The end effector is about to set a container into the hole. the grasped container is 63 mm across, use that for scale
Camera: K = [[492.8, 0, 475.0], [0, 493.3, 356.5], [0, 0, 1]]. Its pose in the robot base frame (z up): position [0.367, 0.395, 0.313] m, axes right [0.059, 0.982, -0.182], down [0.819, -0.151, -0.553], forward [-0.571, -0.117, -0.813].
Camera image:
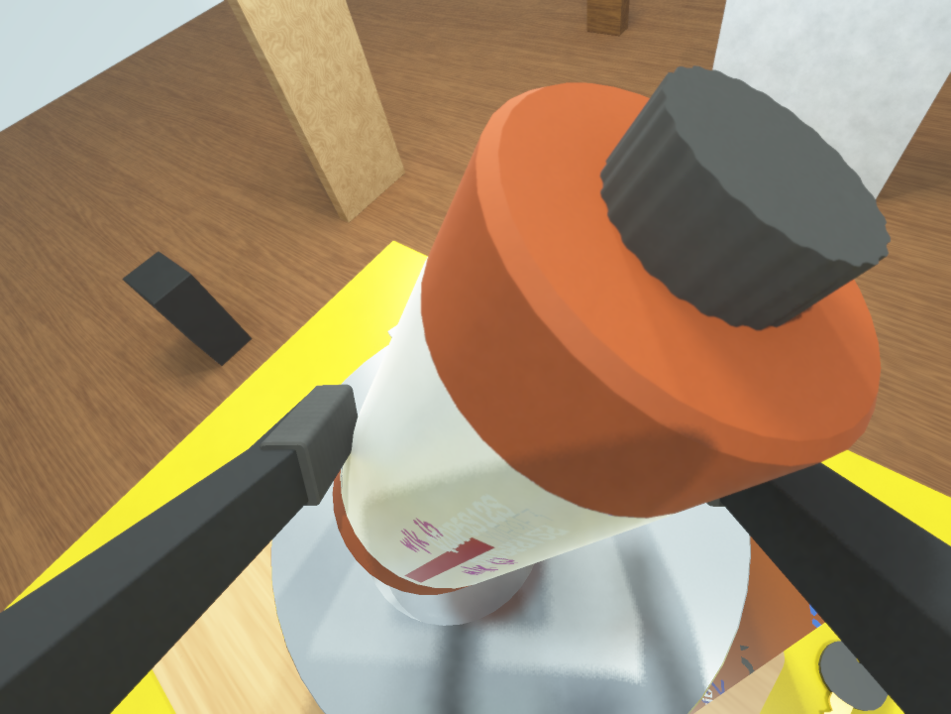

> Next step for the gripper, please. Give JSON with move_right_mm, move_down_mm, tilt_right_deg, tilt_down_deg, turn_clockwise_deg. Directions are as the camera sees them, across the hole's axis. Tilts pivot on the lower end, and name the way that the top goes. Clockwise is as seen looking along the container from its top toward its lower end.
{"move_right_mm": 0.9, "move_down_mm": 1.2, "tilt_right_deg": -32, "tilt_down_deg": -2, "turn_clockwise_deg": 0}
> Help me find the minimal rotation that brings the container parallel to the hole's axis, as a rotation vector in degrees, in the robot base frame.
[31, -4, 0]
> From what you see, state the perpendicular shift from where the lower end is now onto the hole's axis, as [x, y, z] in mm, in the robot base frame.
[1.3, 0.8, 0.0]
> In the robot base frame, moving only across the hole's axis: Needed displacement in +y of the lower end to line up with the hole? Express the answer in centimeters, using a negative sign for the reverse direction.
0.08
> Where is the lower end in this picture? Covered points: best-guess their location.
(427, 492)
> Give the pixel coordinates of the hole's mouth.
(450, 522)
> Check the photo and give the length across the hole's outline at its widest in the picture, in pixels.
190 px
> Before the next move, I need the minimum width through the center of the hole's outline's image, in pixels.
174 px
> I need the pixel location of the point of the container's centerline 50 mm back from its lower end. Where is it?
(483, 439)
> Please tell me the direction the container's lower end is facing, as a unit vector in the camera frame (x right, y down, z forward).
[-0.36, 0.49, 0.79]
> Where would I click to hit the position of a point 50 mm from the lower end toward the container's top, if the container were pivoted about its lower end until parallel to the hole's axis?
(376, 428)
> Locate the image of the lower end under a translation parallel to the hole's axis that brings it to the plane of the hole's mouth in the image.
(448, 519)
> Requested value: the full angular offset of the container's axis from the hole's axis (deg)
32 degrees
